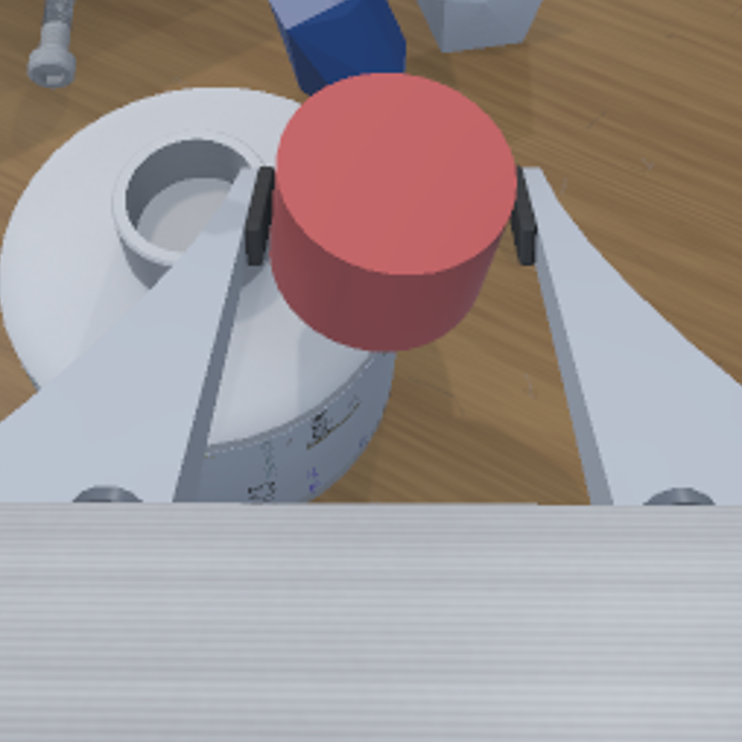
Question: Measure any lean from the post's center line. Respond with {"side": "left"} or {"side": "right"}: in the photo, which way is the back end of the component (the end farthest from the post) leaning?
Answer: {"side": "right"}
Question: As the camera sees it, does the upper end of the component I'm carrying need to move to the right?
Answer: No
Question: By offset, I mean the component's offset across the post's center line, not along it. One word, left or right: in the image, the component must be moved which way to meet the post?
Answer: left
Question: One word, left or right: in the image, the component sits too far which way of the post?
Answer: right
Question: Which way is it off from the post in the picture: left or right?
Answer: Right
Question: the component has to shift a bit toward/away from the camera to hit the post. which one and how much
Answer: away, 13.6 mm
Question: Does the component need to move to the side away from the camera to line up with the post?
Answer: Yes
